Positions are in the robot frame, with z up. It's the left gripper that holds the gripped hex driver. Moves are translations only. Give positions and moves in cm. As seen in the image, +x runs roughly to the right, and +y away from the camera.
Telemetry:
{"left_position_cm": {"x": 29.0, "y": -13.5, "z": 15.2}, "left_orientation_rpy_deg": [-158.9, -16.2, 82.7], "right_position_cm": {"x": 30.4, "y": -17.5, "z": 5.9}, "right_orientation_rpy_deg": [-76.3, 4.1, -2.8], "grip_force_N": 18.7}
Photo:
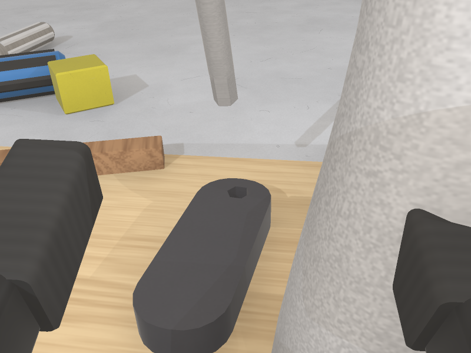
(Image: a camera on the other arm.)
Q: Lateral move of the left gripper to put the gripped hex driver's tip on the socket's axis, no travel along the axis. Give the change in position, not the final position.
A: {"x": 0.3, "y": 0.2, "z": 0.0}
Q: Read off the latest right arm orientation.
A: [-76.3, 4.1, -2.8]
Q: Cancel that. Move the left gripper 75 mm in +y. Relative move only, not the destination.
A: {"x": 0.0, "y": 7.5, "z": 0.0}
